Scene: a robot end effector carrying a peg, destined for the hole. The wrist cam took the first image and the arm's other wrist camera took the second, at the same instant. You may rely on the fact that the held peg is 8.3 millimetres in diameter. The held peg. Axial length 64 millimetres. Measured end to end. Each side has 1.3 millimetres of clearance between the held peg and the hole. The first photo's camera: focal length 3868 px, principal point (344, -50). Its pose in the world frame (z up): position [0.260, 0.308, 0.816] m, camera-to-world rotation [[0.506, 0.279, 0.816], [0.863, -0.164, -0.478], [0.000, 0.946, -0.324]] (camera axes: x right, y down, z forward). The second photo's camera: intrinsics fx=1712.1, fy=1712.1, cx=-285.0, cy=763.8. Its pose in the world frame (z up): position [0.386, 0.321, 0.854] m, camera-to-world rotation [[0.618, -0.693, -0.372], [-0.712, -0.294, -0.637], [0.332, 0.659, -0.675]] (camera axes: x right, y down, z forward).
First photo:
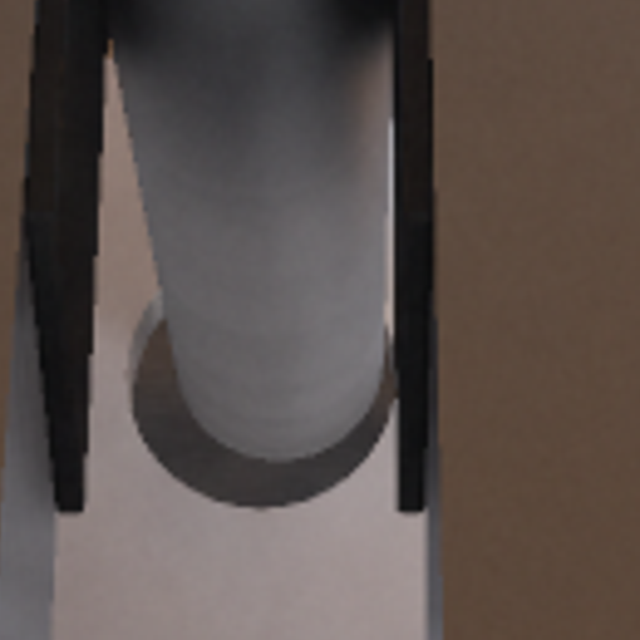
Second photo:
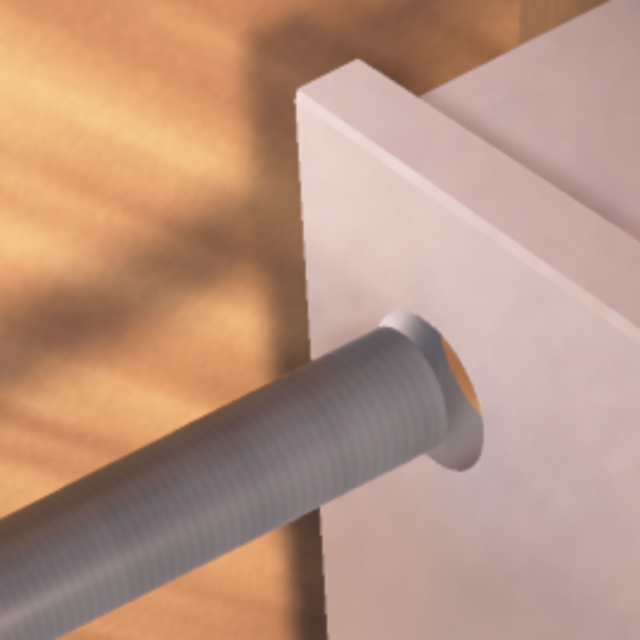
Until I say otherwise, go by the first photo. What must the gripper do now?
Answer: It's lined up and straight, so push it straight in.
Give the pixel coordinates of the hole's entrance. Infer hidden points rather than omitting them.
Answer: (261, 374)
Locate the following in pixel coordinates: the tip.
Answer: (279, 357)
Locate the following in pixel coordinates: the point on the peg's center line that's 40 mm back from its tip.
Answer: (254, 61)
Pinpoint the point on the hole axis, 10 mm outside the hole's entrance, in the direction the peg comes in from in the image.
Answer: (255, 316)
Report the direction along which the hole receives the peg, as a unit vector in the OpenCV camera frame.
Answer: [0.00, 0.32, 0.95]
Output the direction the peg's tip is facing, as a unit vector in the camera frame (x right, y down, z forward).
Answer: [0.00, 0.32, 0.95]
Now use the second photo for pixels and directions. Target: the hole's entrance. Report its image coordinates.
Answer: (428, 391)
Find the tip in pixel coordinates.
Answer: (406, 388)
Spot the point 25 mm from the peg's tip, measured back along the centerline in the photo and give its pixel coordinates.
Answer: (47, 569)
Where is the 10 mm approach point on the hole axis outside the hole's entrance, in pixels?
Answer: (285, 463)
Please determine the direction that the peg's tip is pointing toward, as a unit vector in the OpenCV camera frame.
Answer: [0.89, -0.45, 0.00]
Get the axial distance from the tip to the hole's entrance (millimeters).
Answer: 1 mm
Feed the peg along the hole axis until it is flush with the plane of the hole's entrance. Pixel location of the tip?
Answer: (424, 379)
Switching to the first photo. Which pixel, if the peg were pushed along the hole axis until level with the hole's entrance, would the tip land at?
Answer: (280, 364)
